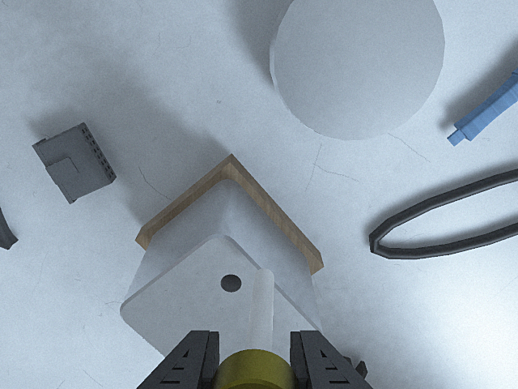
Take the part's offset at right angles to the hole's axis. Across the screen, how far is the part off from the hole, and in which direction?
10.3 mm to the right

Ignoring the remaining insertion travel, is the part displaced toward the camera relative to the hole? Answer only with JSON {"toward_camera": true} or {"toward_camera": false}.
{"toward_camera": true}

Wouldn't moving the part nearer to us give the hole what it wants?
No

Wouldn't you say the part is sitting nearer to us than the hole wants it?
Yes

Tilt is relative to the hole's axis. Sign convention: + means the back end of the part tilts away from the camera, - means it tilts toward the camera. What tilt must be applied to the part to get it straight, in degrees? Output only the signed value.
+9

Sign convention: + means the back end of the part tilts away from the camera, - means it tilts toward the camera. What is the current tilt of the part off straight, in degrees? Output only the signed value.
-9

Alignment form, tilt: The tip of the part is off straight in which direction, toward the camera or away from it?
The tip is off straight by 9° away from the camera.

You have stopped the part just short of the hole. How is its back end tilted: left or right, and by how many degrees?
Left, 3°

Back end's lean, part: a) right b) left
b

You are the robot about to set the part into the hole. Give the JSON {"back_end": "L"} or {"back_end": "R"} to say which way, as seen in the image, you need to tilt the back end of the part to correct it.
{"back_end": "R"}
